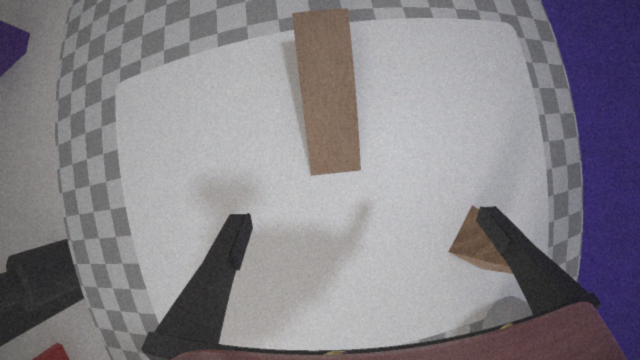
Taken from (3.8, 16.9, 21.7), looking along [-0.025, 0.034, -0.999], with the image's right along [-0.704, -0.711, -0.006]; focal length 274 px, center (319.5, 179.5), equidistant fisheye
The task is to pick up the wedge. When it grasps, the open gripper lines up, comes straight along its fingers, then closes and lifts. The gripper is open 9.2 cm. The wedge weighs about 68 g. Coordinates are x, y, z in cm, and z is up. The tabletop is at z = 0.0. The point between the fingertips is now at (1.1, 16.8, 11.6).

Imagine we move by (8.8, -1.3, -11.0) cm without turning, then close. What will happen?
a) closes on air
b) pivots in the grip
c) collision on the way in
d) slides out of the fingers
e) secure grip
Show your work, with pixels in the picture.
Open fingertips: (224, 105) and (337, 100)
Their height above the table: 0.6 cm
Way in: a finger hits the wedge at (339, 109).
Answer: c

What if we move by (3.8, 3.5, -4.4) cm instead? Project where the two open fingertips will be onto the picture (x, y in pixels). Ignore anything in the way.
(186, 199) and (347, 198)

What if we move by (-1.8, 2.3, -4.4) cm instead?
(267, 256) and (428, 250)
